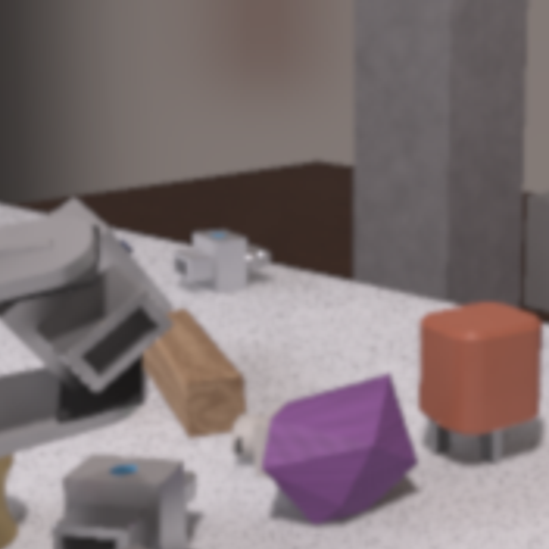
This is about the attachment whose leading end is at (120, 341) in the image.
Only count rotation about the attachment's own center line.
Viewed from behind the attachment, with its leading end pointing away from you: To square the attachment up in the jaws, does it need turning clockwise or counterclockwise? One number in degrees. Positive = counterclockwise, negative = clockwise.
+16

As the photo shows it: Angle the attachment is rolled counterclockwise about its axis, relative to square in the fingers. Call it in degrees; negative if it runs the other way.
+16

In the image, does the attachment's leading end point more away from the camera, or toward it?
Toward
